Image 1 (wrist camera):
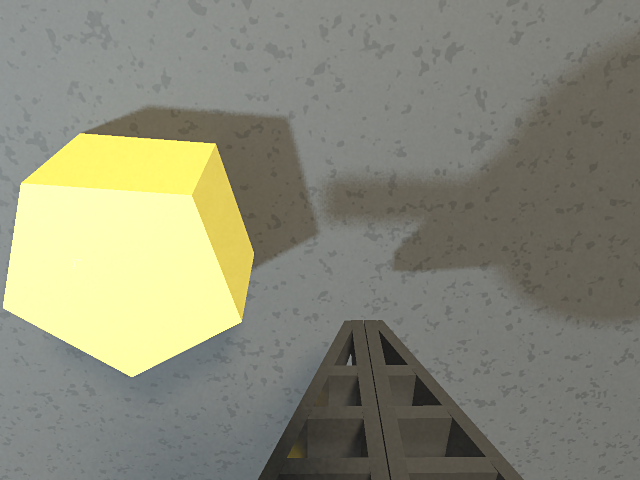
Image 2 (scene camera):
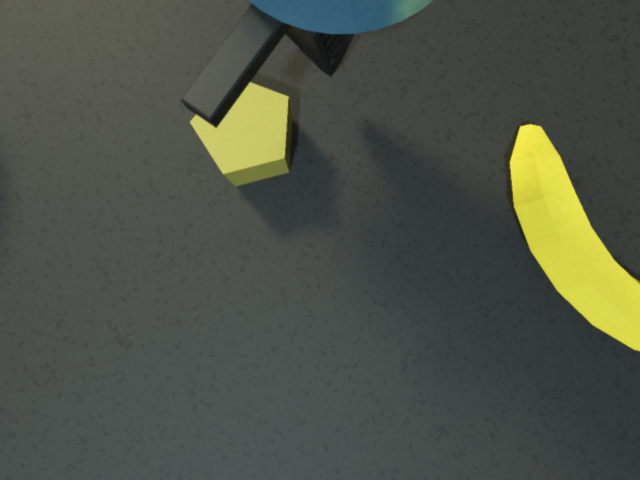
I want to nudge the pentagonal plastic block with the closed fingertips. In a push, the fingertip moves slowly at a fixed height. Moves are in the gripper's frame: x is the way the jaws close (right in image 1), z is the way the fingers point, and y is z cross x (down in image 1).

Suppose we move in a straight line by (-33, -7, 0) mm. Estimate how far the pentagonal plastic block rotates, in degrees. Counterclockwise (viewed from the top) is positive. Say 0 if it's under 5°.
-8

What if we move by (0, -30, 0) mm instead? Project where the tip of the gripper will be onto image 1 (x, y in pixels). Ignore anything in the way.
(371, 195)

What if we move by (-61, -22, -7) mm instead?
(2, 254)
